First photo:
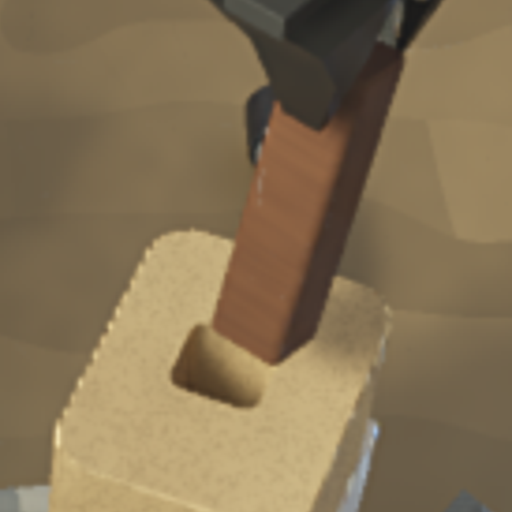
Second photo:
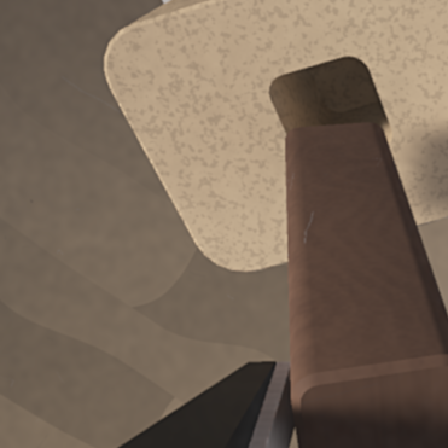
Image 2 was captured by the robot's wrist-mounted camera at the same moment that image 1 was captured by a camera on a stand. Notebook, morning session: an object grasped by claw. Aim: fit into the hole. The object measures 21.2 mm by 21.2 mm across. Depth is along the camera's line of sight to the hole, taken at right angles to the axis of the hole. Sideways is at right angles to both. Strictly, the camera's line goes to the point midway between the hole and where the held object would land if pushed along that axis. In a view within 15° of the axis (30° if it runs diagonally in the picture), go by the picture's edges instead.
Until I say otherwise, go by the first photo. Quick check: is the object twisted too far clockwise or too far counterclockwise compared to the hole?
clockwise
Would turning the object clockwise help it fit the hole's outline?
No.
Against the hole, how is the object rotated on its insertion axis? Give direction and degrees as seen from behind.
Clockwise 17°
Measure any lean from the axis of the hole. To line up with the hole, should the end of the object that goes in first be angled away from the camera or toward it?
away
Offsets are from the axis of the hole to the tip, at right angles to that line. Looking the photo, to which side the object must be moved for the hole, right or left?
Left
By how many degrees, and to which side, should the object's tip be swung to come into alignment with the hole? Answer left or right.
6 degrees, right
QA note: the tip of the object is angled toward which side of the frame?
Left
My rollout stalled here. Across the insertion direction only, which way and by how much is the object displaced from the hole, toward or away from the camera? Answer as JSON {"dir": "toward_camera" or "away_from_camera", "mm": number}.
{"dir": "toward_camera", "mm": 1}
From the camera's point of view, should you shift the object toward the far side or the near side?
The far side
